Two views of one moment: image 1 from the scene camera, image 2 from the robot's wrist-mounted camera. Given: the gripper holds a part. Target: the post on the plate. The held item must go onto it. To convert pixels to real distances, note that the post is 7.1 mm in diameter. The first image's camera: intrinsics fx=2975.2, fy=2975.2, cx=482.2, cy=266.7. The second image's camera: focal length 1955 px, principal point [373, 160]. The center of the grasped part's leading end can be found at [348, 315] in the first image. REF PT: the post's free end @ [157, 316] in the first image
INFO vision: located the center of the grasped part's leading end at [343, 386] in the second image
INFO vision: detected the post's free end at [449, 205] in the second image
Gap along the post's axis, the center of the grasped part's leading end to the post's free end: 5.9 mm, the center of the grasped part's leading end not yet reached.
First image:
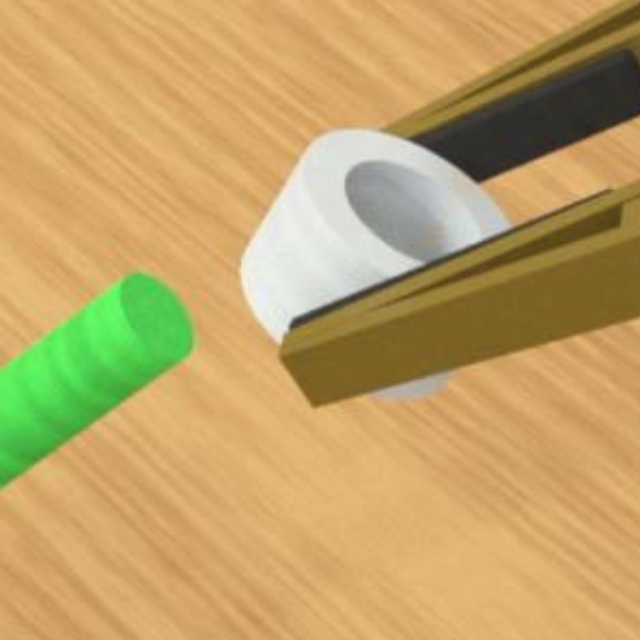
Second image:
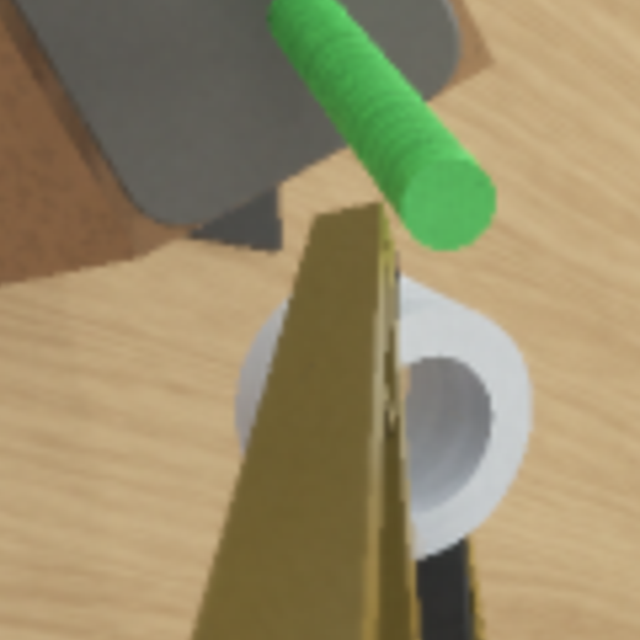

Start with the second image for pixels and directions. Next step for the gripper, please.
Tilt the part's tail end 19° to the left and 3° toward the bottom of the picture, pivoting on its leading end. Shift the part 9.2 mm to the right and 10.9 mm toward the top of the picture. Then push it straight on.
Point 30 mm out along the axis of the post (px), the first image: [466, 91]
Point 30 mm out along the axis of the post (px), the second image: [579, 372]
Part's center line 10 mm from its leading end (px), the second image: [420, 433]
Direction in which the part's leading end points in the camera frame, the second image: [-0.53, -0.22, 0.82]
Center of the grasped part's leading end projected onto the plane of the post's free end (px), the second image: [327, 353]
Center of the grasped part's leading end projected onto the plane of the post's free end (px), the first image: [291, 354]

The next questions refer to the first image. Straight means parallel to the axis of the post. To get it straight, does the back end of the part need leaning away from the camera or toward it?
Away from the camera

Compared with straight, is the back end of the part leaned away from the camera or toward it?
Toward the camera
